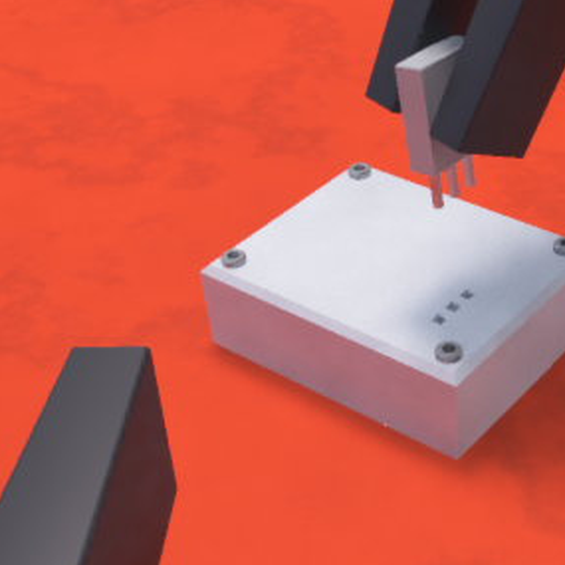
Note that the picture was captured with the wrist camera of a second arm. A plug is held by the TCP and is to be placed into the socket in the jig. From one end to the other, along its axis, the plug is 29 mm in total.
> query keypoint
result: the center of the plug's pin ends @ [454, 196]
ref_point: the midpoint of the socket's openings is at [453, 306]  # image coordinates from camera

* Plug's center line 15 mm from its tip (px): [445, 123]
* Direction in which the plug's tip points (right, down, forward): [0.13, 0.81, 0.57]
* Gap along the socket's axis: 25.0 mm
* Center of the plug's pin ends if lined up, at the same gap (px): [451, 203]
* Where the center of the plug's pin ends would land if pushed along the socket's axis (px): [456, 299]
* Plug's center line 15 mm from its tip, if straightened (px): [453, 127]
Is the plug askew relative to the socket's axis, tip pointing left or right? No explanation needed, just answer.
Right
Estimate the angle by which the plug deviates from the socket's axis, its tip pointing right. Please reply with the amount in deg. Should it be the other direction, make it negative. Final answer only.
6
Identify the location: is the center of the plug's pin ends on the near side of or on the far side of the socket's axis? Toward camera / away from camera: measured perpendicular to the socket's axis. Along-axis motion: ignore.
Far side
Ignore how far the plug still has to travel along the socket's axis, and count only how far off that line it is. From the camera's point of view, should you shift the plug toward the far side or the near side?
The near side
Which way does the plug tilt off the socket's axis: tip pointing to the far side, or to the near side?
Near side
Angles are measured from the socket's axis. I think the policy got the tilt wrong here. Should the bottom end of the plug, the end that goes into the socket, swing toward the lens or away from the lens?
away
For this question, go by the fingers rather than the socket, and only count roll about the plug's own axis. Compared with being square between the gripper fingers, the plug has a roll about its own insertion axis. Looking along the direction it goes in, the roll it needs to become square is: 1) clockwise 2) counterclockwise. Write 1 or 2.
1
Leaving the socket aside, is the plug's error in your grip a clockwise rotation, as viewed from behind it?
No
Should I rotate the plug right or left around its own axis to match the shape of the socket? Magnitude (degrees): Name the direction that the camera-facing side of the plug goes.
2° right
